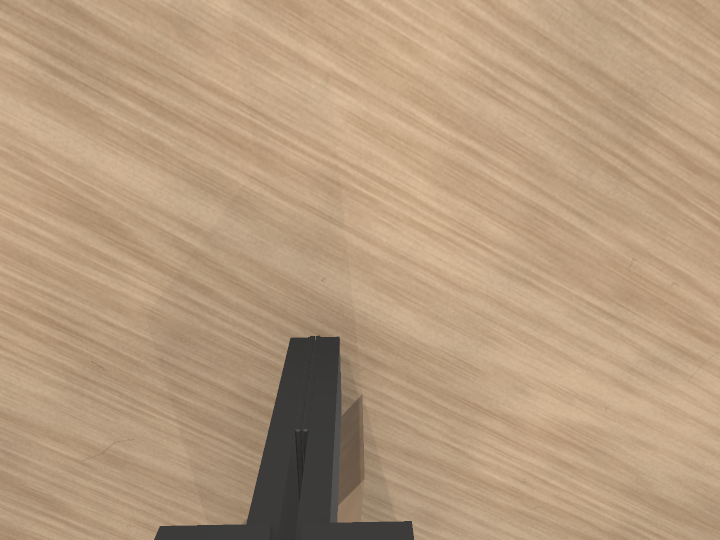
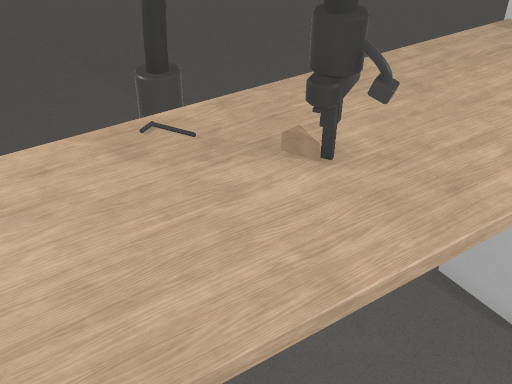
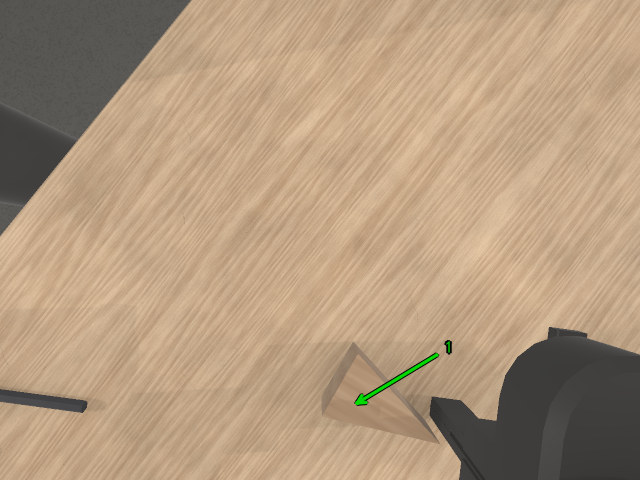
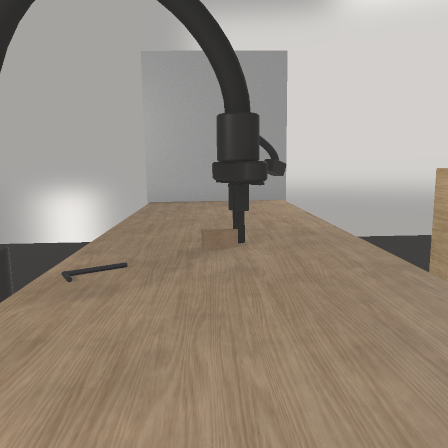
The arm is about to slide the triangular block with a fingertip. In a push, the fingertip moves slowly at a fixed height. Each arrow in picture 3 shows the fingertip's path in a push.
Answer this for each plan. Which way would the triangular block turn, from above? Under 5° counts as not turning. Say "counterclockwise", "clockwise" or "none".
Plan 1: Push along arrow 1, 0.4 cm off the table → clockwise
